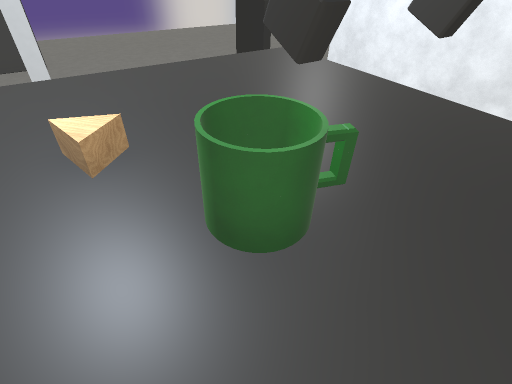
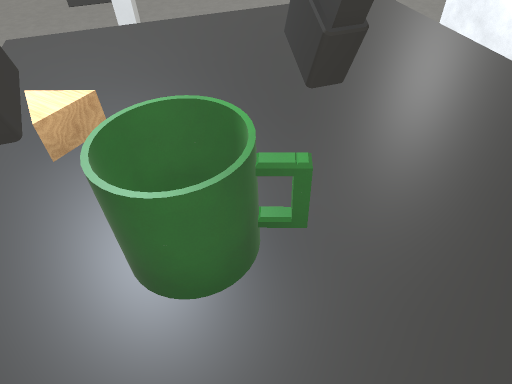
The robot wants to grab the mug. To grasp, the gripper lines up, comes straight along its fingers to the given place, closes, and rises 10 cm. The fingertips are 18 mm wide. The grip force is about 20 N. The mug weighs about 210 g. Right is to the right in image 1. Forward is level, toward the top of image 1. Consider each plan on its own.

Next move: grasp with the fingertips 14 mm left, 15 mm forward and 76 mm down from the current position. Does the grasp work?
No

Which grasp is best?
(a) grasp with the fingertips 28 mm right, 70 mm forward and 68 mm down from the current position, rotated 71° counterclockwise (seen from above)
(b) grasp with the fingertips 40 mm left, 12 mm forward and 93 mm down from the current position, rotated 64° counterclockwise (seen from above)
(b)

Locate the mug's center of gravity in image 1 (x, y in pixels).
(266, 177)

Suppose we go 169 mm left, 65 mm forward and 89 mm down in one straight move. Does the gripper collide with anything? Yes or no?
Yes

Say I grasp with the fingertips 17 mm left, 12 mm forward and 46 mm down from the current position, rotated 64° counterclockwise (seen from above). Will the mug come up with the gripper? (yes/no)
no

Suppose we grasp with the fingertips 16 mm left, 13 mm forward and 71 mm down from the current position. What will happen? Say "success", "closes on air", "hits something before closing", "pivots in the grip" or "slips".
slips

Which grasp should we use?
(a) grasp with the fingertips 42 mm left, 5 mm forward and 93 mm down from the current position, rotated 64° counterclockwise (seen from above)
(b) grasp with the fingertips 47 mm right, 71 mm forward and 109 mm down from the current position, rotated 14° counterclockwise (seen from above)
(a)

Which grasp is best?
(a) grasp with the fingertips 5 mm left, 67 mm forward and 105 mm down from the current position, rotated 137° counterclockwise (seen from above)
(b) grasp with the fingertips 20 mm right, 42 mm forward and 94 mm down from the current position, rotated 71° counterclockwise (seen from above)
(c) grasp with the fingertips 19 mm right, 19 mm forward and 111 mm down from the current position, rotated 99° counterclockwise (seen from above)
(b)

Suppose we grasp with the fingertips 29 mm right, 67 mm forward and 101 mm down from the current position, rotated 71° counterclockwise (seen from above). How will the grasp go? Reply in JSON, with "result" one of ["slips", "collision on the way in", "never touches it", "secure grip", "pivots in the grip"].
{"result": "secure grip"}

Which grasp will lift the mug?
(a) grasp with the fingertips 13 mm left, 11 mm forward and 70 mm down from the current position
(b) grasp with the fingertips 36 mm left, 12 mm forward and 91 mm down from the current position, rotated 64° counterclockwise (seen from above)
(b)

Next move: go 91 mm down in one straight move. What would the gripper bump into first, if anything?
Nothing
